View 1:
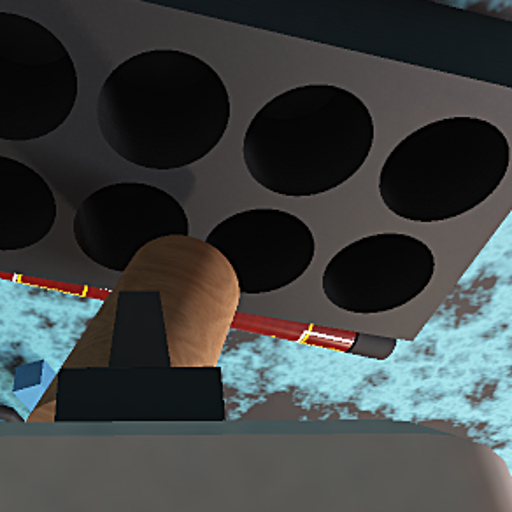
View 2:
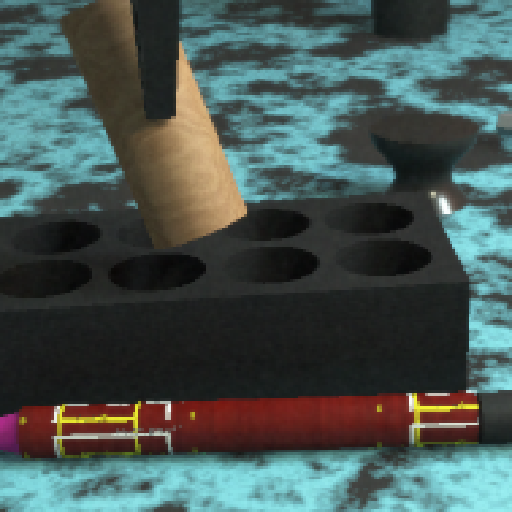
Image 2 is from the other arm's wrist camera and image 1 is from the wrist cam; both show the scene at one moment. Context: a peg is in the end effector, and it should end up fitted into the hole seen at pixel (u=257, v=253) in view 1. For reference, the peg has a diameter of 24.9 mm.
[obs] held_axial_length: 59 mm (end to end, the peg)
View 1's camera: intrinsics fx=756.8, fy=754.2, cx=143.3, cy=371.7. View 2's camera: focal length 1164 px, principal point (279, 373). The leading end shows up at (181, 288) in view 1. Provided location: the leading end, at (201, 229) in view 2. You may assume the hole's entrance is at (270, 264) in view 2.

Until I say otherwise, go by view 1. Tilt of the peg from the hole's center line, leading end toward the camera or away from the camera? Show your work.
Leading end at (181, 288)
10 mm back along its center line: (170, 311)
If it were straight, that would be at (182, 322)
The difference has a component of 9.9 px toward the camera
At about 3.37 px/mm, that's 9.9 / 3.37 = 2.9 mm
Its back end leans asin(2.9 / 10) = 17° that way, so its leading end points away from the camera
Answer: Away

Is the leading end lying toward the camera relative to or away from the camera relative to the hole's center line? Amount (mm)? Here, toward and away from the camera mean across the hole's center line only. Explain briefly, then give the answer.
View 1: leading end at (181, 288), hole at (257, 253)
View 2: leading end at (201, 229), hole at (270, 264)
Let g be the gap along the axis, d the offset away from view 1's camera, and s the offset to the right in view 1
s ≈ -17.1 mm
In view 1 it looks 5.1 mm out along the axis: 0.67 g + 0.74 d + 0.05 s = 5.1
In view 2 it looks 9.5 mm out along the axis: 0.92 g - 0.35 d + 0.14 s = 9.5
Solving: g = 11.9 mm, d = -2.7 mm
Answer: Toward, 2.7 mm

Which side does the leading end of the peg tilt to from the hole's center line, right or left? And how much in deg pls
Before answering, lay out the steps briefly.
Leading end at (181, 288)
10 mm back along its center line: (170, 311)
If it were straight, that would be at (182, 322)
The difference has a component of 10.8 px left
At about 4.86 px/mm, that's 10.8 / 4.86 = 2.2 mm
Its back end leans asin(2.2 / 10) = 13° that way, so its leading end points right
Answer: Right, 13°

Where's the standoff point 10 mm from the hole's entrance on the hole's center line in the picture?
(261, 284)

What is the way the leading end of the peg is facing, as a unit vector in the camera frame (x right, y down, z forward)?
[0.27, -0.55, 0.79]

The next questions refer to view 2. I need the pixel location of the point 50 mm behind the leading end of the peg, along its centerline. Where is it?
(121, 35)

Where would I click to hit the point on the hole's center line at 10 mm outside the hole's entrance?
(268, 227)

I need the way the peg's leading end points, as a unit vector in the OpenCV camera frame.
[0.36, 0.89, 0.27]

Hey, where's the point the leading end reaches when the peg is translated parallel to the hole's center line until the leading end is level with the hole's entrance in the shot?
(204, 273)

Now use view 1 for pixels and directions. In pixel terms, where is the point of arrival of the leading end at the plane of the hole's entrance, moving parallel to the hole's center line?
(180, 251)
